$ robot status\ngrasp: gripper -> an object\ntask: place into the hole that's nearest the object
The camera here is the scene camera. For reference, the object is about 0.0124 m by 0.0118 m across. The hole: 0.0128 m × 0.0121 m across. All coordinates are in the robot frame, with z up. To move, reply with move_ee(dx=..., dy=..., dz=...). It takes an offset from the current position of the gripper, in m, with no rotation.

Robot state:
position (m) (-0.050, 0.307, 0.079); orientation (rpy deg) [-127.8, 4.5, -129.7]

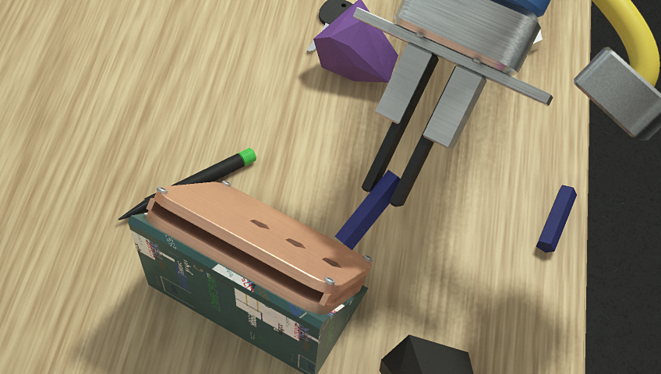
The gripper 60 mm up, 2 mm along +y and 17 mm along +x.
move_ee(dx=0.017, dy=0.002, dz=0.060)

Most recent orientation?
[-127.8, 4.5, -129.7]
